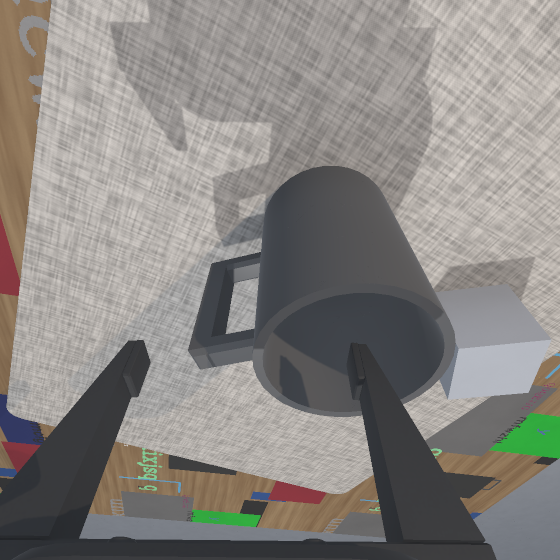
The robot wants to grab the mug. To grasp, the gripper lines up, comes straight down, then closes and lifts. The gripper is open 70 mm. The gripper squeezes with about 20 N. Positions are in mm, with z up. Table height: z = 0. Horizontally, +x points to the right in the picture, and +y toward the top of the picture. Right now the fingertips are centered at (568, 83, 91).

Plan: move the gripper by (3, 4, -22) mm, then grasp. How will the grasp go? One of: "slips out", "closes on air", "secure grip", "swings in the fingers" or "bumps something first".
secure grip

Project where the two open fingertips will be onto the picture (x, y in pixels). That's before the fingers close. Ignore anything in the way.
(170, 301) and (348, 303)

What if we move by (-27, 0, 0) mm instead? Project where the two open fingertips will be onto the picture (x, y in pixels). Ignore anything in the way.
(70, 350) and (270, 353)

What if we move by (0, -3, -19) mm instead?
(163, 318) and (340, 321)

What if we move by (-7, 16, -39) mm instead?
(150, 250) and (322, 253)

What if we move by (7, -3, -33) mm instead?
(188, 295) and (352, 297)
